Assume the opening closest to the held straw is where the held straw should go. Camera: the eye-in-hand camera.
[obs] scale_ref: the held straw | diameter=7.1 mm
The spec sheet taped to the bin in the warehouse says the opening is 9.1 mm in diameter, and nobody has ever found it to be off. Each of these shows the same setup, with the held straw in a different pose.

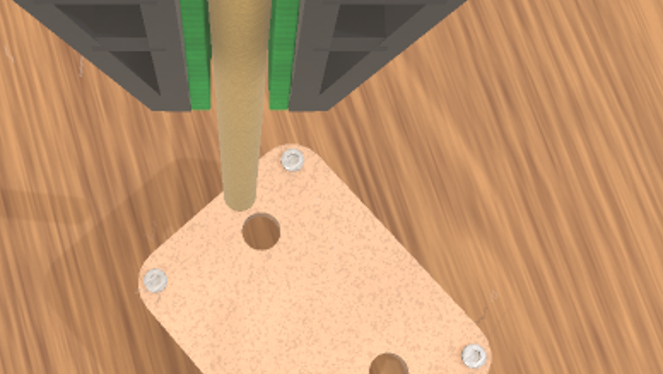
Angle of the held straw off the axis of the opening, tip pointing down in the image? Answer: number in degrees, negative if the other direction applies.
0
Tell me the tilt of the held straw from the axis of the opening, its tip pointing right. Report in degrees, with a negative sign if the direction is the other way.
0
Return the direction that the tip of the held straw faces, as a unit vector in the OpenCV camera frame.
[0.00, 0.27, 0.96]
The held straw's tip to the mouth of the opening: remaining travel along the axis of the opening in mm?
Hard to tell from nearly end-on: probably 8 to 34 mm. A look from the side would help.

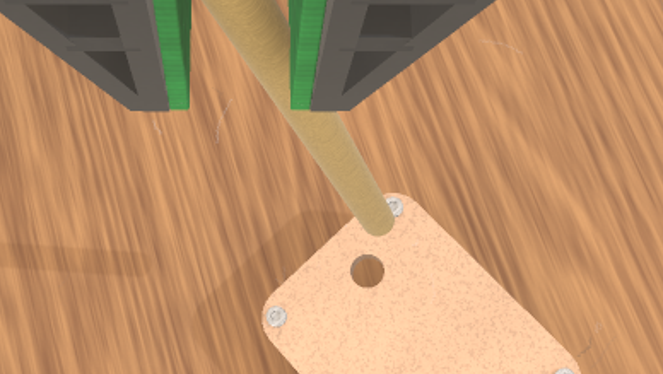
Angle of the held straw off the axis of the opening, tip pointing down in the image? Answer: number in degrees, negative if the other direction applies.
0
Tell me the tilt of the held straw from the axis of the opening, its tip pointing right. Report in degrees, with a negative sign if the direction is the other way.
3
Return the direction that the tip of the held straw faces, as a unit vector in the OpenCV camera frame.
[0.25, 0.32, 0.91]
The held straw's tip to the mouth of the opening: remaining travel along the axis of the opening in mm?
Hard to tell from nearly end-on: probably 47 to 76 mm. A look from the side would help.

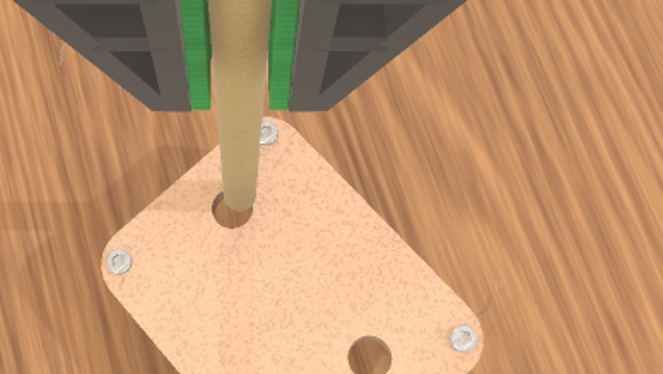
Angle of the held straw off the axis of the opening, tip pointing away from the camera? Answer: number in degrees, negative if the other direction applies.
6
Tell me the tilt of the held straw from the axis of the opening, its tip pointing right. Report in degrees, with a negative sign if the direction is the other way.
-3
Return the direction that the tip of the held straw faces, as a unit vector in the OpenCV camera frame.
[0.00, 0.27, 0.96]
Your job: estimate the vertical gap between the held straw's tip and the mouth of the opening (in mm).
0.6 mm

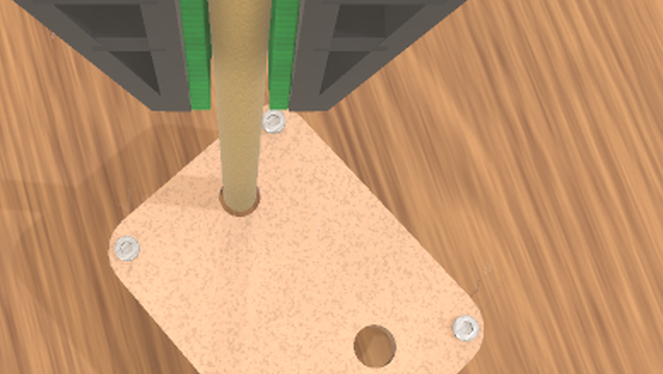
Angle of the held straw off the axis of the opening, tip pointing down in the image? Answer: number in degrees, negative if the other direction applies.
0
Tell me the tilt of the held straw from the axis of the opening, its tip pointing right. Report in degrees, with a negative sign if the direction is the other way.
0
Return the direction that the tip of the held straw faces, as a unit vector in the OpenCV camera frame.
[0.00, 0.27, 0.96]
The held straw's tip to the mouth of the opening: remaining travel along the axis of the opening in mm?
Hard to tell from nearly end-on: probably 0 to 17 mm. A look from the side would help.

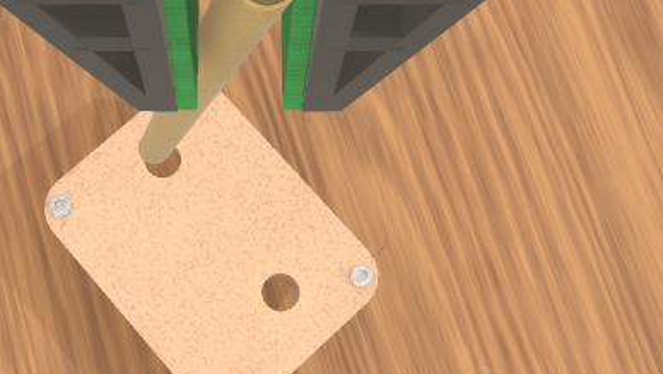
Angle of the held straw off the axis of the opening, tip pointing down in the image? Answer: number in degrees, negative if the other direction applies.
-6
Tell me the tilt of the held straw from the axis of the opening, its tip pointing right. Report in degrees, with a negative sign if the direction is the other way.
-9
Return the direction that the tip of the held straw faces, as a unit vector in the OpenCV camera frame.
[-0.16, 0.17, 0.97]
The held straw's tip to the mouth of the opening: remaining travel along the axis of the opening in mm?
Hard to tell from nearly end-on: probably 18 to 45 mm. A look from the side would help.

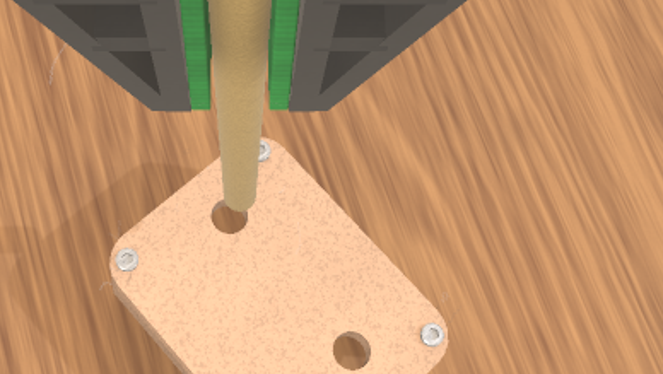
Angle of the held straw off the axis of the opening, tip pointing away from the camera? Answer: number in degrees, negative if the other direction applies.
9
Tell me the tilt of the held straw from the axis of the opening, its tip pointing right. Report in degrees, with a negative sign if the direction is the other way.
3
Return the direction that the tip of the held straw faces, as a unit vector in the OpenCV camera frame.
[0.00, 0.27, 0.96]
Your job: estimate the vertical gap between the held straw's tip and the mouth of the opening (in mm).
27.2 mm

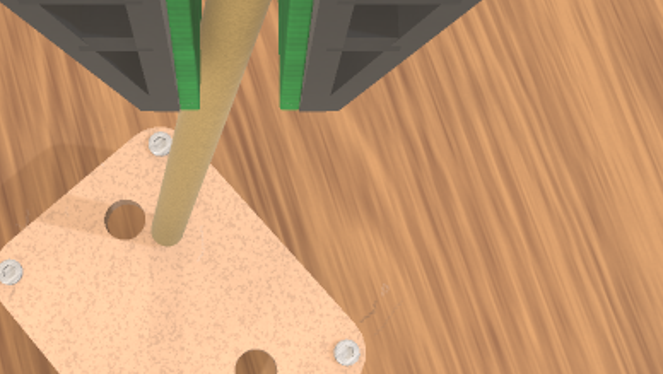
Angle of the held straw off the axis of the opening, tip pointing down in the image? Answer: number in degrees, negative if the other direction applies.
4
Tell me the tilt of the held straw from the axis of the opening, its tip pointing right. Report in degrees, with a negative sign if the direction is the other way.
-8
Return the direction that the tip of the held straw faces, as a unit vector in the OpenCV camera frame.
[-0.13, 0.34, 0.93]
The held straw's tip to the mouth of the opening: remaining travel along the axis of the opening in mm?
Hard to tell from nearly end-on: probably 0 to 19 mm. A look from the side would help.

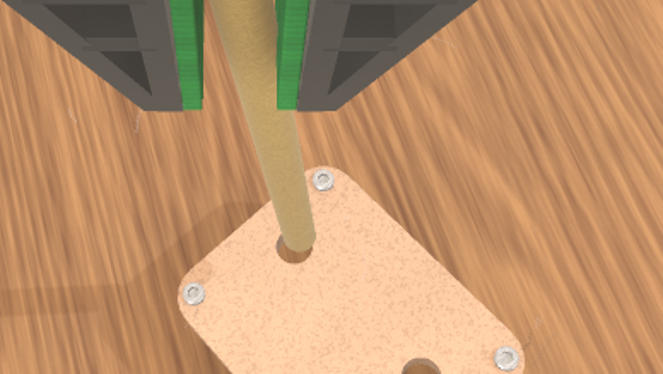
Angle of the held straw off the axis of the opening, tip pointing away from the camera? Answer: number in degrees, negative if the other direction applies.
6
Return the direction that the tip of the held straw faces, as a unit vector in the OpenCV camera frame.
[0.11, 0.35, 0.93]
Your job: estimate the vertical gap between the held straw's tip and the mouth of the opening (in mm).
30.1 mm
